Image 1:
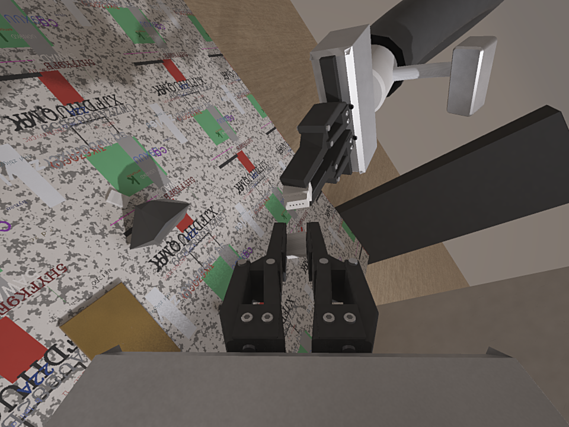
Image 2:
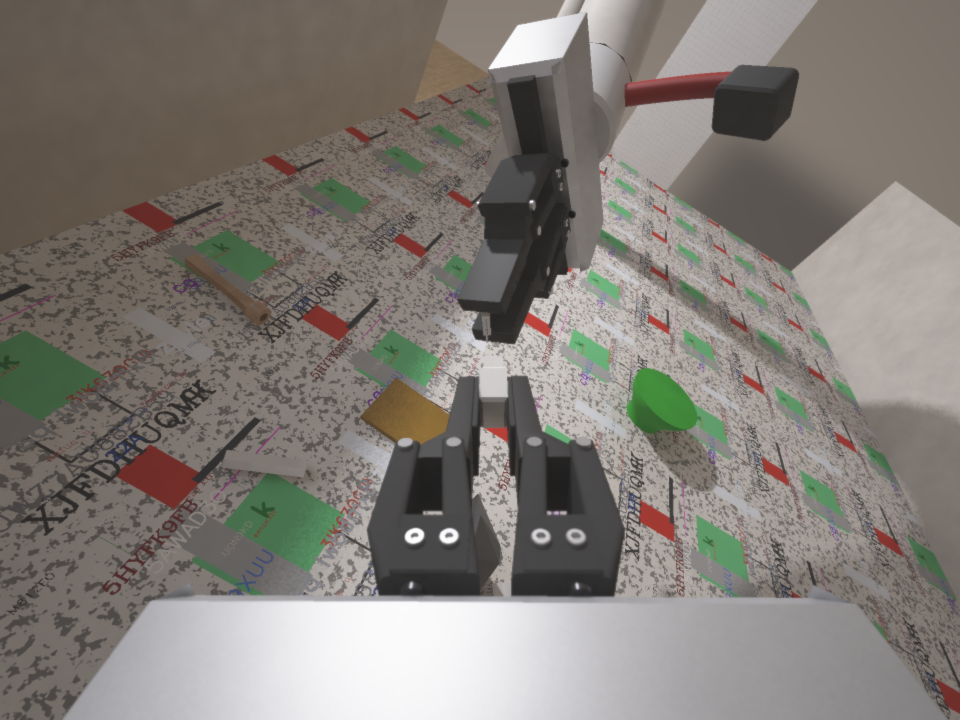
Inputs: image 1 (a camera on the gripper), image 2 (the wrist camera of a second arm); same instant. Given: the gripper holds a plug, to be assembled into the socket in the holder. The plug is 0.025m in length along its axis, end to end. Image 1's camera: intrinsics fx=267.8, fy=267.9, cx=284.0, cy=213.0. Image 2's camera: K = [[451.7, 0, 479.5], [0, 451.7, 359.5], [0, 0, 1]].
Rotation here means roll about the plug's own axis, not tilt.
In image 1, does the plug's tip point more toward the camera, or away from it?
Away
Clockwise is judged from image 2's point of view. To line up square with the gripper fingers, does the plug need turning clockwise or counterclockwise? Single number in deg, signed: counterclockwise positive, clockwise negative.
12
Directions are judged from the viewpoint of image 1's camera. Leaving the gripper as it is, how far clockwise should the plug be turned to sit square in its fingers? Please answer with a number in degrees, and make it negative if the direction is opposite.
12
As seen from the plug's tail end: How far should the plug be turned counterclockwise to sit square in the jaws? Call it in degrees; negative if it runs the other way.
-12
